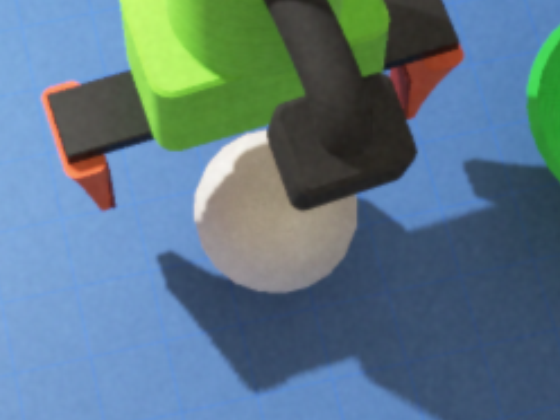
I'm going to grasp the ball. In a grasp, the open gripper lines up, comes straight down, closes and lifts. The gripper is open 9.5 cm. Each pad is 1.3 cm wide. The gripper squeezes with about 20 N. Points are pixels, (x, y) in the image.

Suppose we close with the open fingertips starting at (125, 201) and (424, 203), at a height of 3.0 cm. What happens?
It's held firmly, and lifts cleanly.
